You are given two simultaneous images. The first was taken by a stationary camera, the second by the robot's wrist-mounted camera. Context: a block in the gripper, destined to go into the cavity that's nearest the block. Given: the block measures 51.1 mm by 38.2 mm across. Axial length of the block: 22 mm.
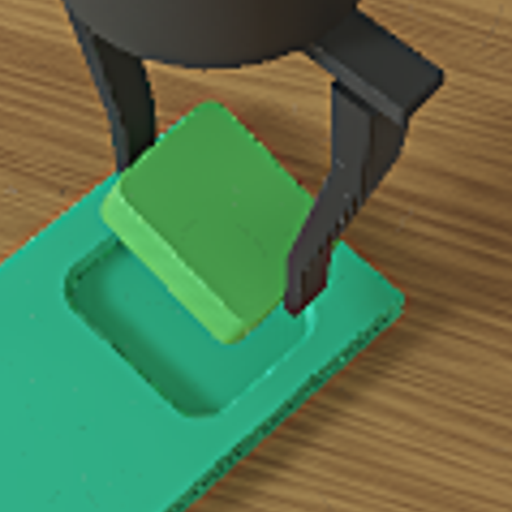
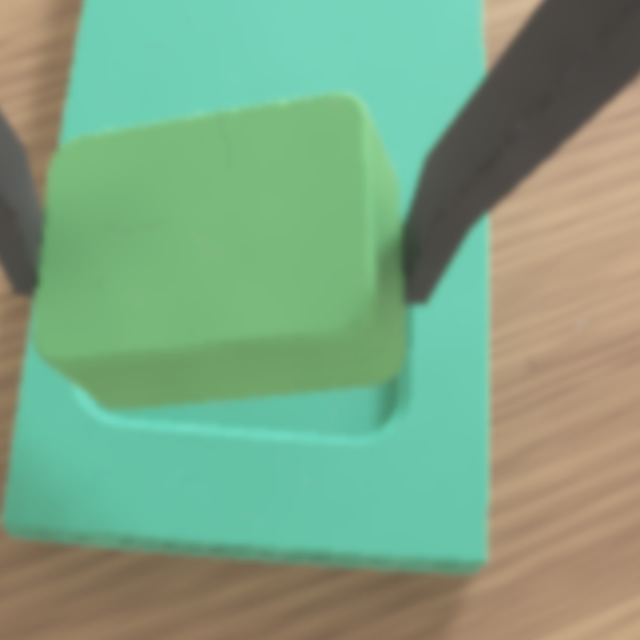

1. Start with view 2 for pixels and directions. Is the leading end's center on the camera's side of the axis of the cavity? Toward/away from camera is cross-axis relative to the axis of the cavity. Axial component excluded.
Yes
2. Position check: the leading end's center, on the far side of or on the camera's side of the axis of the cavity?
Camera's side
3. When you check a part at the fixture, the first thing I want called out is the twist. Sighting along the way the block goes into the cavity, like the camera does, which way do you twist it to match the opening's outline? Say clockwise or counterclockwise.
clockwise
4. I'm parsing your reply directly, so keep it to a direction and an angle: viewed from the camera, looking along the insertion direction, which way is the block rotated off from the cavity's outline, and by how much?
counterclockwise 3°
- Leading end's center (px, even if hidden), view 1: [210, 233]
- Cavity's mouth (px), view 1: [189, 302]
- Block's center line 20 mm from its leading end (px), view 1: [228, 213]
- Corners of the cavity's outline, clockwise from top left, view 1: [58, 286], [177, 188], [321, 319], [202, 425]
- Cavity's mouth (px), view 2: [246, 308]
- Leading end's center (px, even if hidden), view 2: [245, 286]
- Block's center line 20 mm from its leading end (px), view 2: [201, 230]
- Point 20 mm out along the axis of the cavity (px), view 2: [250, 261]
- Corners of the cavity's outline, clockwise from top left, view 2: [106, 189], [404, 213], [398, 437], [76, 411]
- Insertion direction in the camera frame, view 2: [-0.02, 0.40, 0.92]
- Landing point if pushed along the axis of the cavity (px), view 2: [241, 350]
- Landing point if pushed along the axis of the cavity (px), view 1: [212, 285]
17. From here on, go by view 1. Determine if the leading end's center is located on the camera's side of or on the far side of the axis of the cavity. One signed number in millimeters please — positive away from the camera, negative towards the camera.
5.1
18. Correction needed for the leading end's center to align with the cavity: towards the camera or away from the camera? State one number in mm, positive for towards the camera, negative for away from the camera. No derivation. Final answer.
5.1
